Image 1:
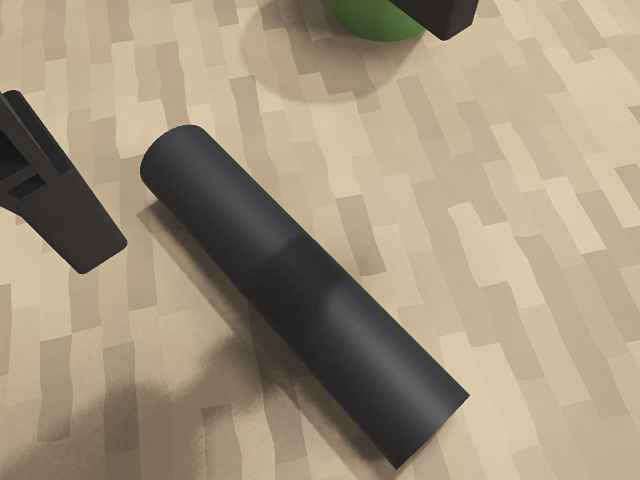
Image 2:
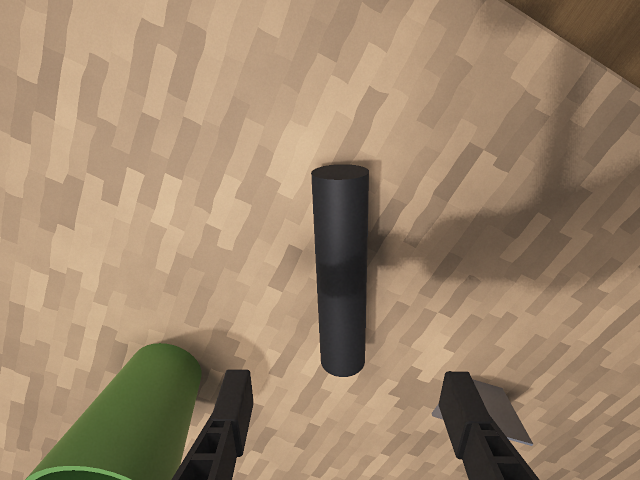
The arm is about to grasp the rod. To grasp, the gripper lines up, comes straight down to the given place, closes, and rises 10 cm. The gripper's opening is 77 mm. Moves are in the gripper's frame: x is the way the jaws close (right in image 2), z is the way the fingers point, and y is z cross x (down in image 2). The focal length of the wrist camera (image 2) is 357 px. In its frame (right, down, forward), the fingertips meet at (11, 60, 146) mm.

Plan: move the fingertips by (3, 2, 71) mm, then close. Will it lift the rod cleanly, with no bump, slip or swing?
No.
